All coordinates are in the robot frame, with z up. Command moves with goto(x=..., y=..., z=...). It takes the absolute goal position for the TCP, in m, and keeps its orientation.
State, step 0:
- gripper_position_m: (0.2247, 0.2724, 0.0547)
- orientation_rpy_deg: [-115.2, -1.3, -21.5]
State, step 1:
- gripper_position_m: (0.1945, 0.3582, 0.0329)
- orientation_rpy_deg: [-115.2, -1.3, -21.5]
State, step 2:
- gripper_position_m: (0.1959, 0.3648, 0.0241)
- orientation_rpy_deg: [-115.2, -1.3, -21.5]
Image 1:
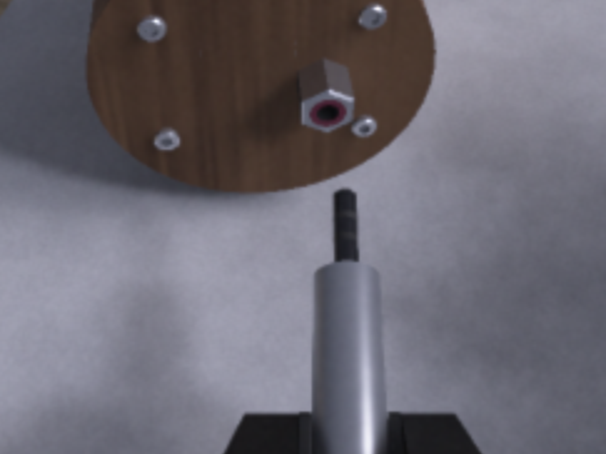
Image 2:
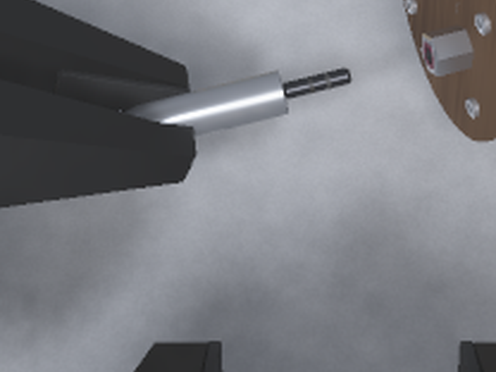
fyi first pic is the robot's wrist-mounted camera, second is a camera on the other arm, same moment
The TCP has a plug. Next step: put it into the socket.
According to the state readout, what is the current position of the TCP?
(0.1959, 0.3648, 0.0241)
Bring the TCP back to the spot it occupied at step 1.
goto(x=0.1945, y=0.3582, z=0.0329)
